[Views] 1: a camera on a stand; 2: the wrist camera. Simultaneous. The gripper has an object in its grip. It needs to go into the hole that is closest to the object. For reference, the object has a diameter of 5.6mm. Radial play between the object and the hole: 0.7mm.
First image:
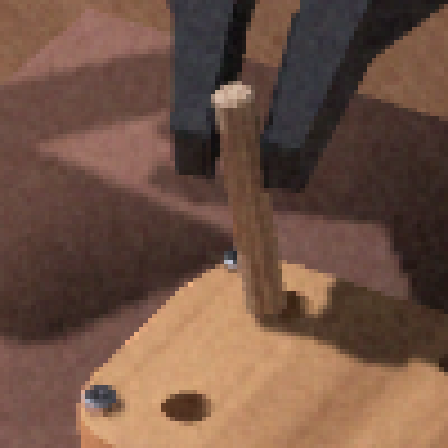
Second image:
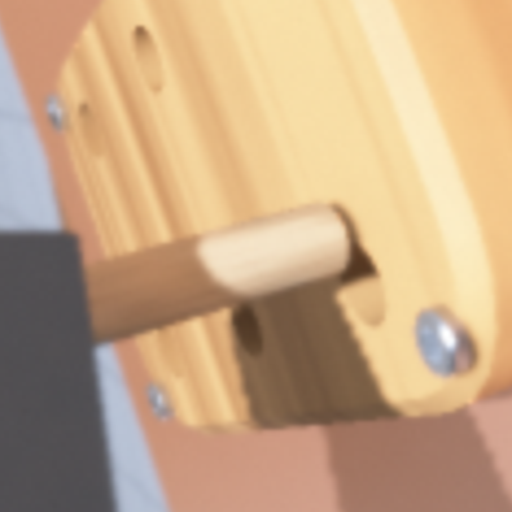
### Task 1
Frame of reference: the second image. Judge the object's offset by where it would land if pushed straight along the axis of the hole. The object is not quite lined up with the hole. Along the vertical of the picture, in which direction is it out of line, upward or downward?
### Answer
Upward

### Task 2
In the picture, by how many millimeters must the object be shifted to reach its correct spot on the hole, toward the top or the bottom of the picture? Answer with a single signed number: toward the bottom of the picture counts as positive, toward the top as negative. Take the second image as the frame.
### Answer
+4.0 mm

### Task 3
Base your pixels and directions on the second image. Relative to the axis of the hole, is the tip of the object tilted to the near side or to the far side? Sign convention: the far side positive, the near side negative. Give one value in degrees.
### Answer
7

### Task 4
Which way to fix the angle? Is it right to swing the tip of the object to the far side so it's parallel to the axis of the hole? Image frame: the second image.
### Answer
No

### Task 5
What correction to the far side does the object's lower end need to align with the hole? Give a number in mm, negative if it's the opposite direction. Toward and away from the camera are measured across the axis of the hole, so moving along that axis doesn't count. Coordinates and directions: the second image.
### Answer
1.0

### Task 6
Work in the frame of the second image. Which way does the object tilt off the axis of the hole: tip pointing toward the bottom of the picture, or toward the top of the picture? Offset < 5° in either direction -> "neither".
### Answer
neither

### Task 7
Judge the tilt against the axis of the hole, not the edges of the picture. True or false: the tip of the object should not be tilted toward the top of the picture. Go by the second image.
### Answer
False
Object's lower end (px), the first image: [266, 309]
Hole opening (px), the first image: [287, 305]
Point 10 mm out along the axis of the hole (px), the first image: [287, 244]
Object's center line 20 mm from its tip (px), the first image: [247, 183]
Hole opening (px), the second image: [361, 283]
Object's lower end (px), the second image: [332, 237]
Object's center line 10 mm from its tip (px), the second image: [214, 270]
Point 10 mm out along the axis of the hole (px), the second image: [242, 326]
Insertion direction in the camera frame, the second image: [0.94, -0.30, 0.16]
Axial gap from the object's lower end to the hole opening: 1.5 mm
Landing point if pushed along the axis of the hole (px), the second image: [349, 231]
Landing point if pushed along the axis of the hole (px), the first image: [266, 318]
